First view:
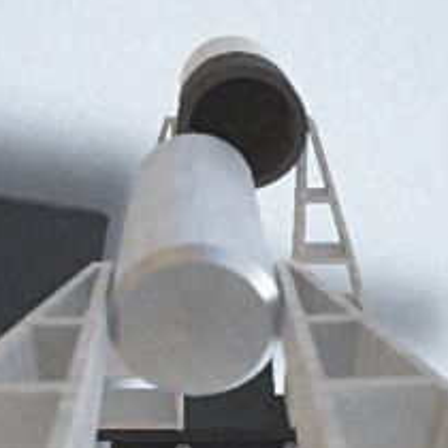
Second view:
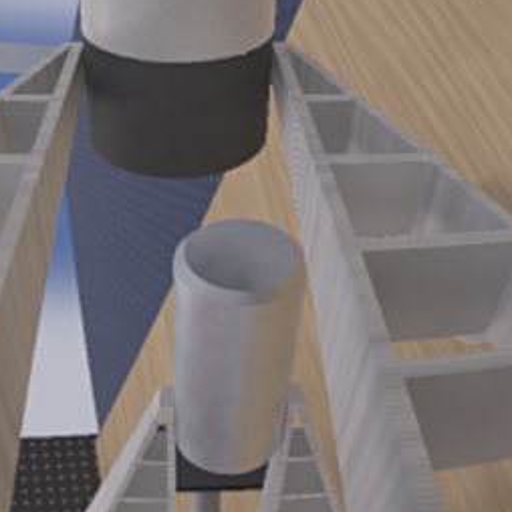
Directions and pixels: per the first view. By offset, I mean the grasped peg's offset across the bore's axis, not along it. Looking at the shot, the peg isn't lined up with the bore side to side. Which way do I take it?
Right
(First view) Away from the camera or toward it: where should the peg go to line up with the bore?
Toward it
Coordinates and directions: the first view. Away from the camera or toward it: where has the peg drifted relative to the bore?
Away from it
